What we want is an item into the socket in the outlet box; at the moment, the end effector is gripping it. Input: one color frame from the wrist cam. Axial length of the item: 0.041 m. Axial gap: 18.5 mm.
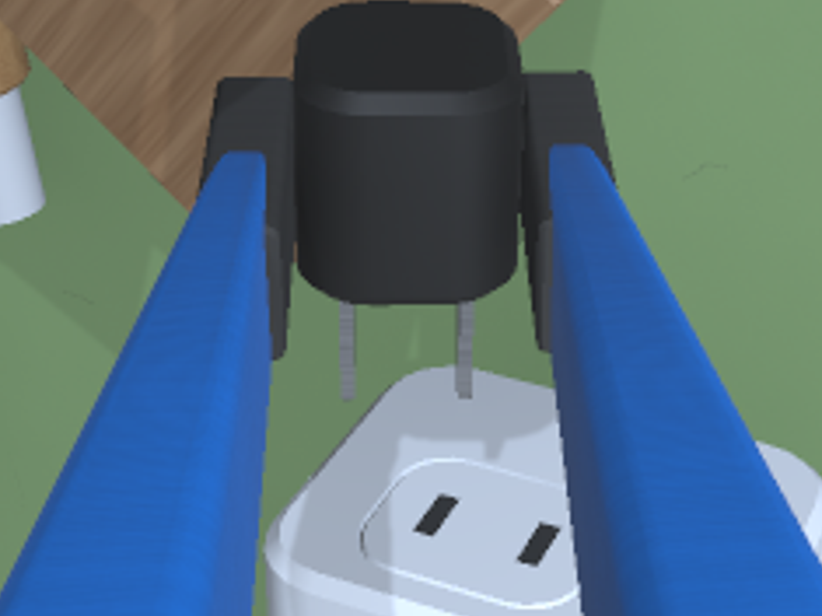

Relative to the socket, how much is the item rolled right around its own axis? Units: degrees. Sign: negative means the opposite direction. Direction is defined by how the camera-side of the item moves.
26.4
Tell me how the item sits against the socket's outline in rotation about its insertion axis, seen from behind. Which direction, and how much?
Counterclockwise, 26.4 degrees
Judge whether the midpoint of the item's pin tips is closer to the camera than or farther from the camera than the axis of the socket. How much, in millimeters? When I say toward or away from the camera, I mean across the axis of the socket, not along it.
Farther, 2.0 mm
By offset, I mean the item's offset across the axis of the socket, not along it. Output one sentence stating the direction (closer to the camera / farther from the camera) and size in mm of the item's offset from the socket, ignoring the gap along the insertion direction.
The item is 2.0 mm farther from the camera.
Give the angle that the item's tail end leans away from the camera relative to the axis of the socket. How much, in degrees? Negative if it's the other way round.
0.7
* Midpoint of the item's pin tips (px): (405, 385)
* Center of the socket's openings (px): (487, 529)
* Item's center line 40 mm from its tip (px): (408, 53)
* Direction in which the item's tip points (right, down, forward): [-0.04, 0.90, 0.44]
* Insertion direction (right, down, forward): [-0.02, 0.89, 0.46]
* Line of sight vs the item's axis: 55.9°
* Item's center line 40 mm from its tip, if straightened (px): (403, 55)
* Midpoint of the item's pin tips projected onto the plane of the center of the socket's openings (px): (406, 518)
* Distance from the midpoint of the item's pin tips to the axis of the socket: 9.4 mm
